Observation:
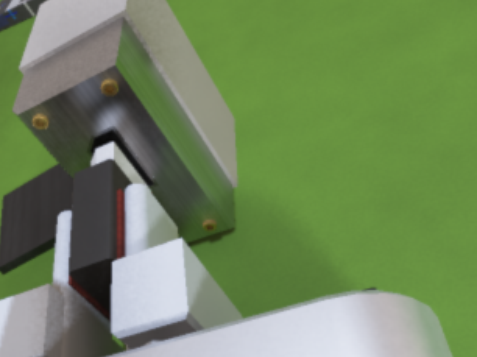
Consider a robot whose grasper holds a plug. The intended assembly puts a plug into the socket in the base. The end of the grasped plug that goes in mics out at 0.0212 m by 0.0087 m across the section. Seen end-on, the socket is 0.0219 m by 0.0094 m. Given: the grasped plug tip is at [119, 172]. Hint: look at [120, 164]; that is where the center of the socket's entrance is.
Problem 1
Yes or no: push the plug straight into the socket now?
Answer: No. Tilt the plug's rear end 5.2° to the left, pivoting on its tip. Twist it 2.7° anticlockwise, as seen from its rear end. Move the plug 1 mm toward the viewer. Then slide it straight in.
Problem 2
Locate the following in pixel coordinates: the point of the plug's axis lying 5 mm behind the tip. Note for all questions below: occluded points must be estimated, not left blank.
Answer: [119, 185]
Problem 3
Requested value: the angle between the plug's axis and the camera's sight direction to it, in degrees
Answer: 44.6
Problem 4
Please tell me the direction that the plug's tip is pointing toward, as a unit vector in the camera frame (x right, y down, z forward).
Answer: [0.00, -0.79, 0.61]
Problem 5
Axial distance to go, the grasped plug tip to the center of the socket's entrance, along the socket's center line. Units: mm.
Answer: 2 mm
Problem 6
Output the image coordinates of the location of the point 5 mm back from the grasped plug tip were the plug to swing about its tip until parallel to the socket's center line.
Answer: [117, 185]
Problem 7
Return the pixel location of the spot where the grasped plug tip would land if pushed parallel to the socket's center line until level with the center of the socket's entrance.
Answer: [120, 166]
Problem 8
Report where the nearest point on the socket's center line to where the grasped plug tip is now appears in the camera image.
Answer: [119, 170]
